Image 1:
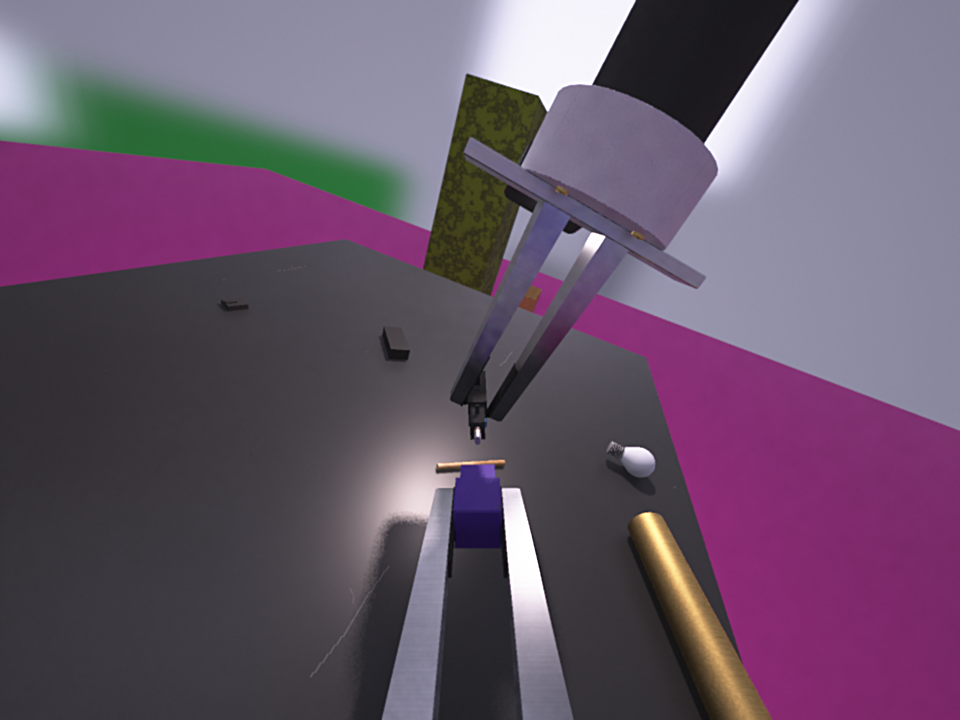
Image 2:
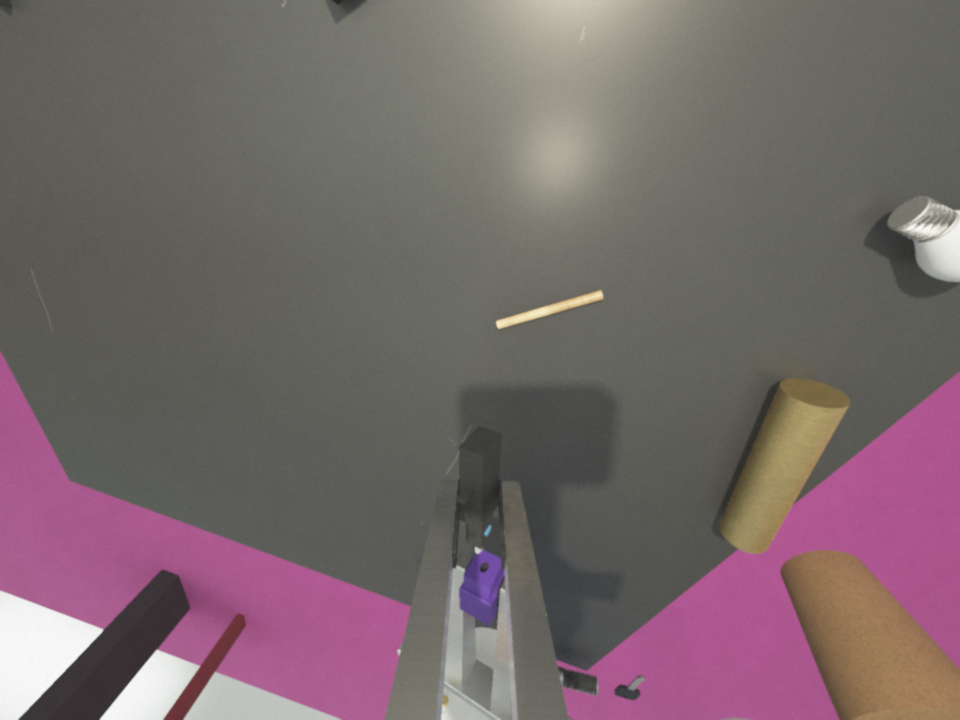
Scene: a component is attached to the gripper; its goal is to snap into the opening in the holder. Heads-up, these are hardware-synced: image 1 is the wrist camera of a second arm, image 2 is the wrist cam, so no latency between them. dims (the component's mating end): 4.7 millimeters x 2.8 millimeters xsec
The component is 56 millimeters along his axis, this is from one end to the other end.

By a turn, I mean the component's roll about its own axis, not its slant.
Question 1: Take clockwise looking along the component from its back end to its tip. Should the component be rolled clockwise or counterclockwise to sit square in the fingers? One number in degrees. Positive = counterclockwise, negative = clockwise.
28
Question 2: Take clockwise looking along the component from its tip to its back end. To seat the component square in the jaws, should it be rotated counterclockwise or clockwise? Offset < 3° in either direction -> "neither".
clockwise
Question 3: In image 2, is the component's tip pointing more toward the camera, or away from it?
away
